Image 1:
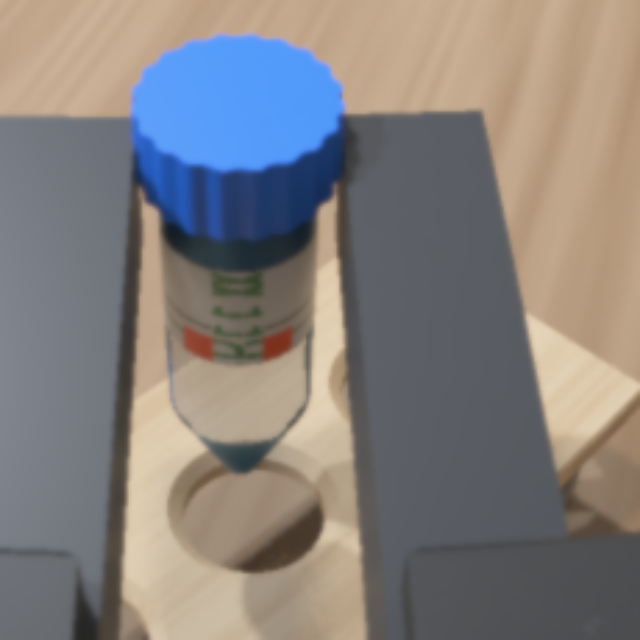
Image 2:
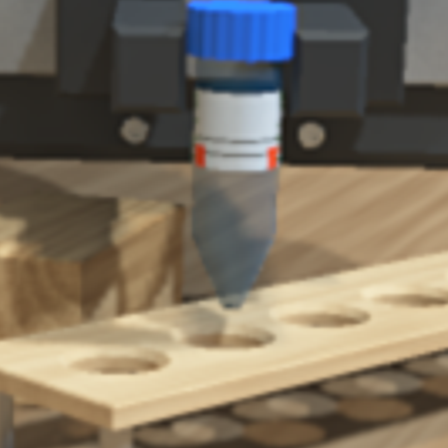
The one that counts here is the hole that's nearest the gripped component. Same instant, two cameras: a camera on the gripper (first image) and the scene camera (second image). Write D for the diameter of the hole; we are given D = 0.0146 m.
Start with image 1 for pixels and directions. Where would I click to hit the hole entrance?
[253, 506]
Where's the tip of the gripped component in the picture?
[240, 461]
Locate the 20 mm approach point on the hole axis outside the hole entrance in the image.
[253, 386]
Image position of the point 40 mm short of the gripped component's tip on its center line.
[238, 173]
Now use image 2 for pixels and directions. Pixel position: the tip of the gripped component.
[231, 307]
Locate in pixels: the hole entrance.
[222, 336]
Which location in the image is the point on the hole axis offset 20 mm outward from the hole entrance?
[226, 215]
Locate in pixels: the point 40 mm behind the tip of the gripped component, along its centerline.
[239, 57]
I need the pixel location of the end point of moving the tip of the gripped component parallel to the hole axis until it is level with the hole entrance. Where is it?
[230, 339]
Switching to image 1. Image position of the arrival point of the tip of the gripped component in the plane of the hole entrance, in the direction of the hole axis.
[241, 491]
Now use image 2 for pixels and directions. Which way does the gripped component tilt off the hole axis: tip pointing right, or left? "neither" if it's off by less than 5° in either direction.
neither
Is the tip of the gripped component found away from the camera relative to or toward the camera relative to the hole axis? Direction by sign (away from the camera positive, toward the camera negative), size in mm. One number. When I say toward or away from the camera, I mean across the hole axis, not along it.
-1.9
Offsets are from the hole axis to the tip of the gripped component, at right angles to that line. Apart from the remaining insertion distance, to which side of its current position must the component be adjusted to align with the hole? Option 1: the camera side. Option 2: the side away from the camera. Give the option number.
2
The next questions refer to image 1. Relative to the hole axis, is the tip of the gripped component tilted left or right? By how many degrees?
Left, 0.1°
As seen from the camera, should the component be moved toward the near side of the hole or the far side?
near
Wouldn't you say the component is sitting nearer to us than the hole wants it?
No
